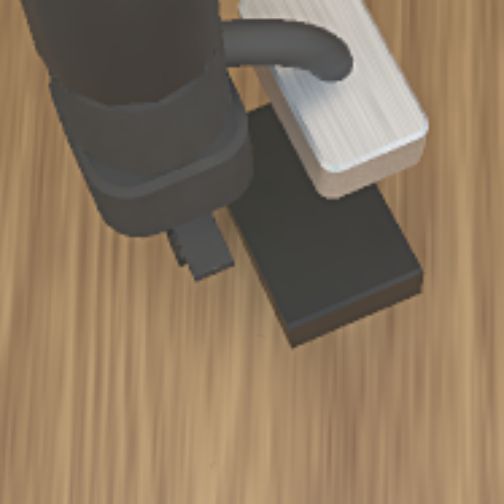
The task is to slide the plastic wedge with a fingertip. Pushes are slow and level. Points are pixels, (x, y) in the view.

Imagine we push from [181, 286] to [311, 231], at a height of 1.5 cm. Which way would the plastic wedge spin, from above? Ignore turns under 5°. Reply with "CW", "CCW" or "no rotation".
no rotation
